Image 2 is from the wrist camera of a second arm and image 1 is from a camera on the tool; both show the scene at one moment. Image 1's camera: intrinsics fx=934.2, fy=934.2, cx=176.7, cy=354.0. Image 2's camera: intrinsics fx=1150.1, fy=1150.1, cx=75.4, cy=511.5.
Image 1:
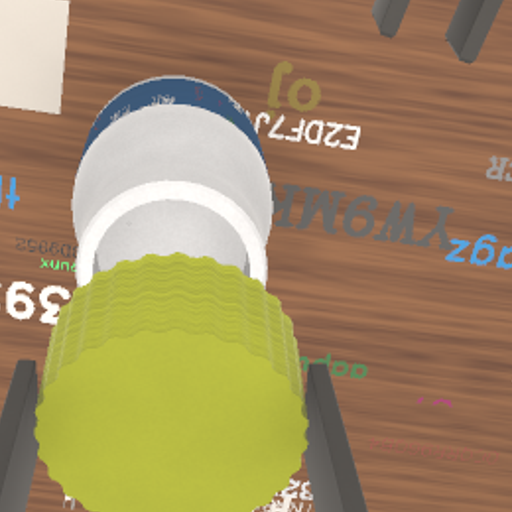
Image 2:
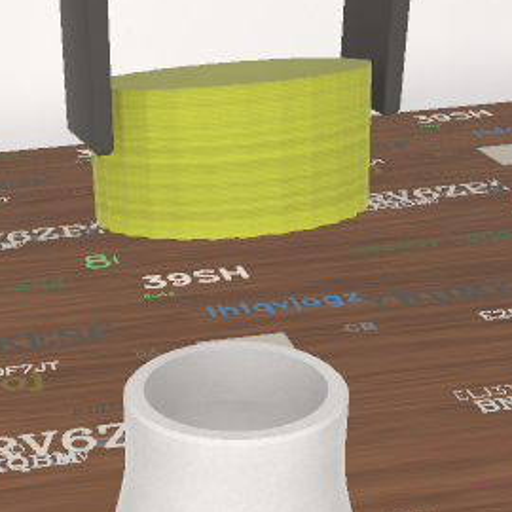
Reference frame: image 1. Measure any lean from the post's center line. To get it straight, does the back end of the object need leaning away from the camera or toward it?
Toward the camera
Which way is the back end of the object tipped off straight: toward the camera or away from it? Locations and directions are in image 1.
The back end is tipped away from the camera.
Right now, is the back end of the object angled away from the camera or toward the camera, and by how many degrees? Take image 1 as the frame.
Away from the camera, 8 degrees
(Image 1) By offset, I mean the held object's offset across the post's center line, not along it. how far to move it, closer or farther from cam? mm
closer, 2.2 mm
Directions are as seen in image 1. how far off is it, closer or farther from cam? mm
farther, 2.2 mm
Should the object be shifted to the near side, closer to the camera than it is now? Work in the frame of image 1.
Yes
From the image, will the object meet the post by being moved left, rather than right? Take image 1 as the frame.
Yes
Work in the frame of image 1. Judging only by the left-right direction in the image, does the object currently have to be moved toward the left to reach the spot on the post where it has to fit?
Yes
